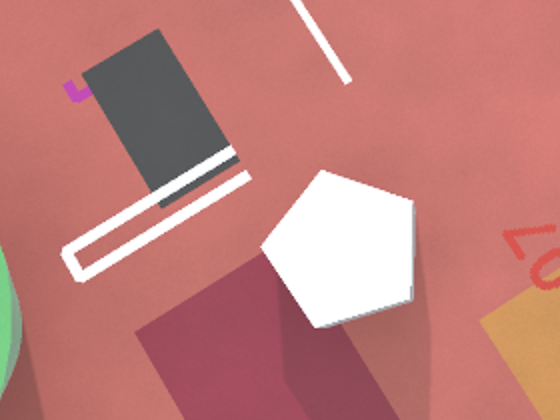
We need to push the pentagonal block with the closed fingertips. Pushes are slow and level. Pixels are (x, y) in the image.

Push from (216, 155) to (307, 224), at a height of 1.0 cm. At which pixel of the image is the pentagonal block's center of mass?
(348, 251)

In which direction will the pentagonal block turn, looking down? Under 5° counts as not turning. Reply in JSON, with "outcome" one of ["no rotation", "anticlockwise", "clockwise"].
{"outcome": "no rotation"}
